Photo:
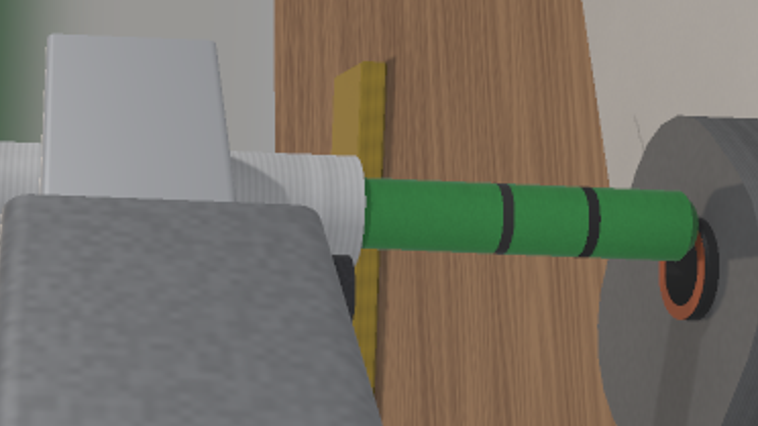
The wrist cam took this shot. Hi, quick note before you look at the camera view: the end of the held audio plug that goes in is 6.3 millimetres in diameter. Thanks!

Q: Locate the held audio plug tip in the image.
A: (687, 226)
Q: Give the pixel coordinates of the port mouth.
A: (681, 268)
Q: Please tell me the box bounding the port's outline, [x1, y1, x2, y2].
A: [664, 230, 698, 306]
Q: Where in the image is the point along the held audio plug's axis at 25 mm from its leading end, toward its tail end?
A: (408, 215)
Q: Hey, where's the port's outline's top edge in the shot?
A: (682, 230)
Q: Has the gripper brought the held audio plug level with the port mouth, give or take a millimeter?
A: Yes
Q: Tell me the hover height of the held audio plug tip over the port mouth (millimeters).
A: 0.2 mm
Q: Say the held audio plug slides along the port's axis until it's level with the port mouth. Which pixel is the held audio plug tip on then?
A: (688, 226)
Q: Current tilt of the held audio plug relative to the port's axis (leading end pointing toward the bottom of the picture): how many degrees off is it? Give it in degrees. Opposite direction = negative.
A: 0
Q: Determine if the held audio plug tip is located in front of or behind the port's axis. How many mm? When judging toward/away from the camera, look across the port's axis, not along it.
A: In front, 1.2 mm
